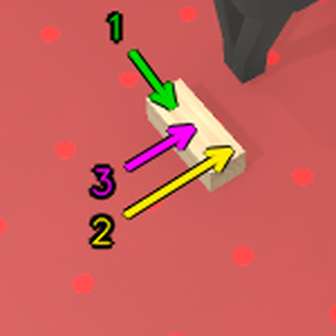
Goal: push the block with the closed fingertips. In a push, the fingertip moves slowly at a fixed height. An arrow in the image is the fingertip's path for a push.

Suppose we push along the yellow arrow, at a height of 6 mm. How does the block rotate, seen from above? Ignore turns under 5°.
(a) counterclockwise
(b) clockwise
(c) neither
a

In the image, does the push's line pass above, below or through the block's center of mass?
Below it

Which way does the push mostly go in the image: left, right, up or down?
right

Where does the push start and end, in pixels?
From (127, 214) to (228, 151)
